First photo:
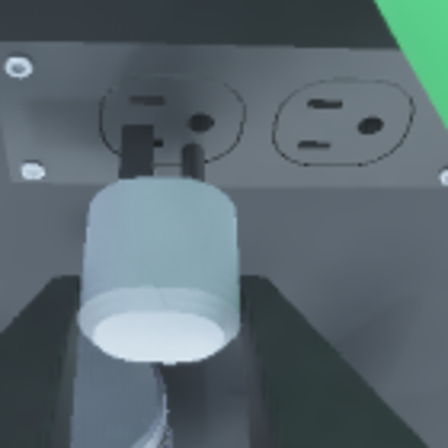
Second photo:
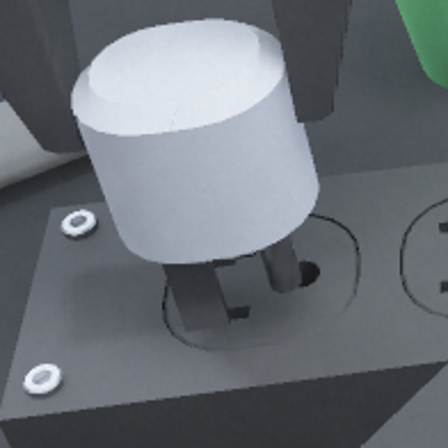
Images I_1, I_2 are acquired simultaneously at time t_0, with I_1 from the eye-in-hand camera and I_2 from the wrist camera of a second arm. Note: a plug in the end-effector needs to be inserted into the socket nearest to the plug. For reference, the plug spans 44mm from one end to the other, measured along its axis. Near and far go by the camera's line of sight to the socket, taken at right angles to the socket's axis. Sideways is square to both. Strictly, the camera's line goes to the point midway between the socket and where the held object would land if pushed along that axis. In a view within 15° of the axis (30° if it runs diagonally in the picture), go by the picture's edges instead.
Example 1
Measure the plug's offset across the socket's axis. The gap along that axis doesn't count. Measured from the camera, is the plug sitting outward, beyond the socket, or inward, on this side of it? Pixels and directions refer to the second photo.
Inward
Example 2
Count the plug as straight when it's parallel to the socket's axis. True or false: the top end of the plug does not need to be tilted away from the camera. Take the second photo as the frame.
True
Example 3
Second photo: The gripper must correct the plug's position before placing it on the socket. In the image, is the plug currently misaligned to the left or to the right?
To the left
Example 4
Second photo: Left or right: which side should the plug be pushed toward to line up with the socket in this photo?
right
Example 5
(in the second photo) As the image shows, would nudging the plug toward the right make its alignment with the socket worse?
No
